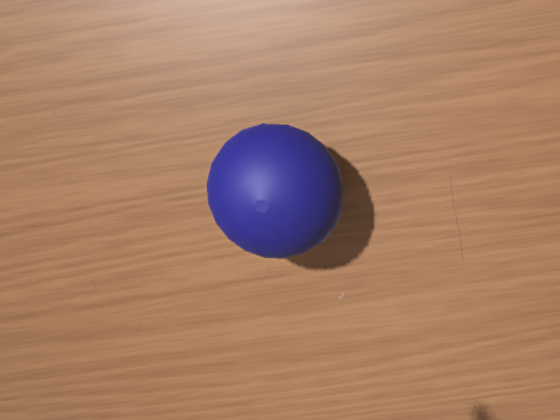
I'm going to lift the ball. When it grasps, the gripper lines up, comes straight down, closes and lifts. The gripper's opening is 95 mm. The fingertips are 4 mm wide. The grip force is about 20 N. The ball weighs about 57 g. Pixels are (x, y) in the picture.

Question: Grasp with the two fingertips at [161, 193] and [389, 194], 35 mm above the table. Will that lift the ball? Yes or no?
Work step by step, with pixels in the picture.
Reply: Way in: clear.
The fingers overlap it by 22 mm from their tips.
Width at the pads: 53 mm
Once gripped, the pads press on it about 10° from head-on.
Weight: about 57 g
Center of mass: [277, 192], 1 mm horizontally from the middle of where it's gripped
The pads can hold that.
Answer: Yes
